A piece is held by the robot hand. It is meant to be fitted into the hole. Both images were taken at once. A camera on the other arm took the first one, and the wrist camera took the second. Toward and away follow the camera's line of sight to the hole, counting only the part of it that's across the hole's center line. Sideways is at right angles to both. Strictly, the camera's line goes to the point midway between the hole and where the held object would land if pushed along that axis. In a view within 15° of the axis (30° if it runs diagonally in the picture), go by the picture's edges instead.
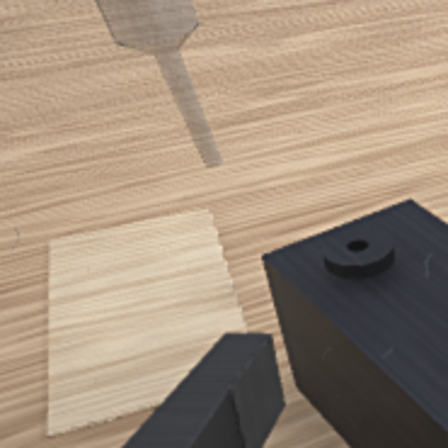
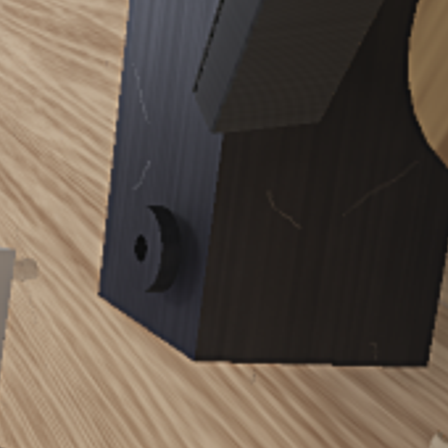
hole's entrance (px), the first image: [357, 245]
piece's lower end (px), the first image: [214, 163]
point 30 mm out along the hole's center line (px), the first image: [335, 108]
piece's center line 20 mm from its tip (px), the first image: [162, 43]
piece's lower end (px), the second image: [33, 268]
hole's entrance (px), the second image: [140, 248]
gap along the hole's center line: 27 mm
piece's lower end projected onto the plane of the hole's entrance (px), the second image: [216, 274]
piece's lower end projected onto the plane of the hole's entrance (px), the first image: [251, 293]

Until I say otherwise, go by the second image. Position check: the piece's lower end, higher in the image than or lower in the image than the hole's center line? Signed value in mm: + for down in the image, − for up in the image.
4

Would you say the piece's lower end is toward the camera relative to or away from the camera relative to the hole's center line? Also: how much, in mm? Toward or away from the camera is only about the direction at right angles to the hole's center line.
toward, 24 mm

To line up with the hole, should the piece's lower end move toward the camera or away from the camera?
away

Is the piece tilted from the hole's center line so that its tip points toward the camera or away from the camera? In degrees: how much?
Unclear from this view: probably between 2° toward and 28° away. A closer look or another angle would help.

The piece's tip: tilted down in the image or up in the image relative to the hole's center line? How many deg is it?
Unclear from this view: probably between 18° up and 12° down. I'd look again from closer, or from another side.

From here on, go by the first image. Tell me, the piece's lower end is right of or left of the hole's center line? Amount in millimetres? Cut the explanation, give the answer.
left, 22 mm

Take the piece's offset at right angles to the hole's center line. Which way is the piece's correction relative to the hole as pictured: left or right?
Right

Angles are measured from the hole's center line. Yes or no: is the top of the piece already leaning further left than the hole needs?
yes

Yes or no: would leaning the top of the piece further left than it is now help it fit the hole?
no
